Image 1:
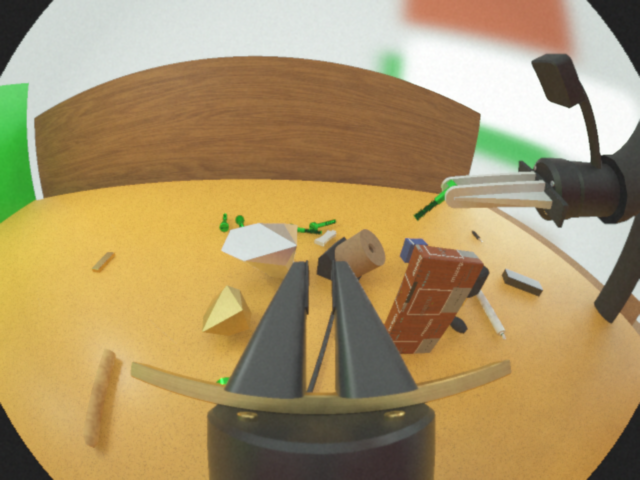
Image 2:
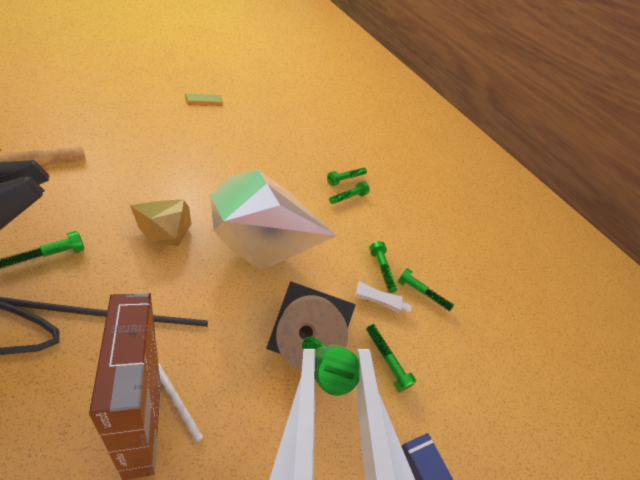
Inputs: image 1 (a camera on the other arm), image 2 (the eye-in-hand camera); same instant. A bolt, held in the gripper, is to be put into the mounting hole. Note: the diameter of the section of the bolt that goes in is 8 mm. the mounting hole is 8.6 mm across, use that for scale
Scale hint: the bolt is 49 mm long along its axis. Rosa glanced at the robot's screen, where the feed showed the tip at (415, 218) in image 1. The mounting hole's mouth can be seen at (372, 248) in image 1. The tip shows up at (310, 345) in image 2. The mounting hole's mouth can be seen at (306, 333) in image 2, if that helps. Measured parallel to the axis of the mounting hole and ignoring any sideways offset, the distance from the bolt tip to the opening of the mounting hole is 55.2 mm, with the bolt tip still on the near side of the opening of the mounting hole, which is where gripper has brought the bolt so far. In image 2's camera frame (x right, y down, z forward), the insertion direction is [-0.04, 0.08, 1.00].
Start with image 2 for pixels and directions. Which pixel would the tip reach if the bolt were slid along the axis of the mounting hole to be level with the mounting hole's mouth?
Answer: (308, 327)
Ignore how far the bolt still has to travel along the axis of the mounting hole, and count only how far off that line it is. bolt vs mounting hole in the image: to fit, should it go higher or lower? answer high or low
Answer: low
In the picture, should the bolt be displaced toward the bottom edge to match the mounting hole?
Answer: Yes
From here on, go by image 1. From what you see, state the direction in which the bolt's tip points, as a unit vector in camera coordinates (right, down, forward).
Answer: [-0.67, 0.57, 0.47]
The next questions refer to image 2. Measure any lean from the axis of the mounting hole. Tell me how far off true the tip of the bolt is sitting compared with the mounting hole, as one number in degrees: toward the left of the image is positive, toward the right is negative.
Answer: 10°
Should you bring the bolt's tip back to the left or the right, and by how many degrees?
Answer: The right, 10°
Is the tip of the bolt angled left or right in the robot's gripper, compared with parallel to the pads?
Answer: left
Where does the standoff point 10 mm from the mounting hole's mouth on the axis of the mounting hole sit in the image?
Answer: (306, 336)
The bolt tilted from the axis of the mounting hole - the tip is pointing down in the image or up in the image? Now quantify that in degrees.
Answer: 0°
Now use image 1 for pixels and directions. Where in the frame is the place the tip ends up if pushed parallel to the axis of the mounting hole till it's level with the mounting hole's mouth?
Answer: (370, 245)
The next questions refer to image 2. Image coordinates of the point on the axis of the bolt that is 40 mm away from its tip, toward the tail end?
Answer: (332, 365)
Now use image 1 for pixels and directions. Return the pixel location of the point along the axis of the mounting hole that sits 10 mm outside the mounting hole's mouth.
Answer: (379, 244)
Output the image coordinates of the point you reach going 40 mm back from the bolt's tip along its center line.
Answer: (449, 191)
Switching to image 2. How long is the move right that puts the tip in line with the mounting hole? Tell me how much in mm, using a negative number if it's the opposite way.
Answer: -1.7
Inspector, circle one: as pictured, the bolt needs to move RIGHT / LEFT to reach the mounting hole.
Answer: Left
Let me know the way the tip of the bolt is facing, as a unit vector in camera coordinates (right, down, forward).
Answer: [-0.22, 0.09, 0.97]
